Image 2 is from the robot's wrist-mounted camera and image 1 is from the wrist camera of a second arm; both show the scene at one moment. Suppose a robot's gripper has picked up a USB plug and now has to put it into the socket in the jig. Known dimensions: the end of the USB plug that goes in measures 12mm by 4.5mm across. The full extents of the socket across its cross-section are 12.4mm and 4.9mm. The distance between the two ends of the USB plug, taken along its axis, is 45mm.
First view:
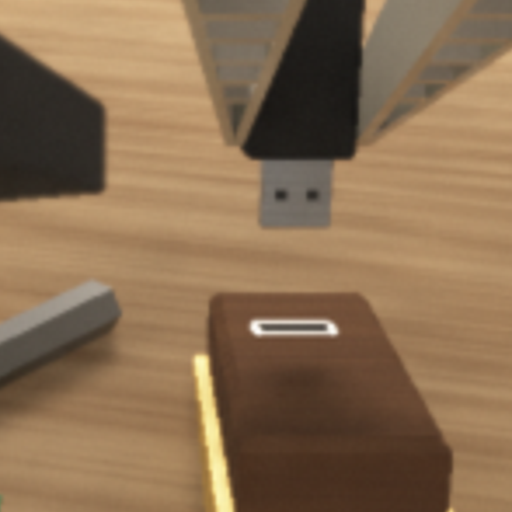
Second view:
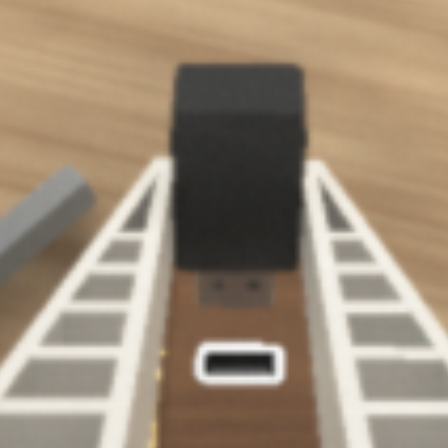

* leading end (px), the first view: (293, 225)
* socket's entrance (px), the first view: (293, 328)
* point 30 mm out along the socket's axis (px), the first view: (302, 159)
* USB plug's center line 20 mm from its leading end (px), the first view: (299, 107)
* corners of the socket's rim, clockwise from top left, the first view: (257, 324), (327, 324), (330, 332), (259, 332)
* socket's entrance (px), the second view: (240, 363)
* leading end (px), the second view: (235, 296)
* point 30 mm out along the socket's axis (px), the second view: (242, 251)
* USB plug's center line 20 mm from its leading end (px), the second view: (237, 211)
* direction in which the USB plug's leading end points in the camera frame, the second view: [-0.02, 0.80, 0.60]
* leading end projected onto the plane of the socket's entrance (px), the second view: (234, 362)
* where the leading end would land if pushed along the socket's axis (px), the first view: (288, 328)
